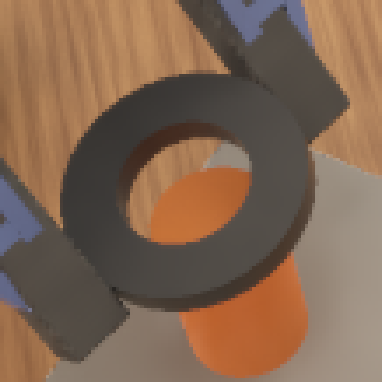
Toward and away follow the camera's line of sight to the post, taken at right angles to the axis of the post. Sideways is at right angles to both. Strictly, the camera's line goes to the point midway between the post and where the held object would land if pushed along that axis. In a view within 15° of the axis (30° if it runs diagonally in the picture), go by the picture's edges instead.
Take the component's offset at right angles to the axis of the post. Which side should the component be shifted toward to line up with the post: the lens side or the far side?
the lens side
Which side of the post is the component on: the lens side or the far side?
the far side
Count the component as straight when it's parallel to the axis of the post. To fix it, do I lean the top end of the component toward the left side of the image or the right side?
Right side
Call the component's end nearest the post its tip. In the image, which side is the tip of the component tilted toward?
Right
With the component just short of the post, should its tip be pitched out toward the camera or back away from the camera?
Out toward the camera
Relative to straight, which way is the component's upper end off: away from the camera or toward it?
Its upper end is off toward the camera.
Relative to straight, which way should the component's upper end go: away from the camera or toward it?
Its upper end should go away from the camera.
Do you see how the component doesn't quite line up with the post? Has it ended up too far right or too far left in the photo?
It's ended up too far left.
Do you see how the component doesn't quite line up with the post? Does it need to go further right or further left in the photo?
It needs to go further right.
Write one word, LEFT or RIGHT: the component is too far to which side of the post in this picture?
LEFT
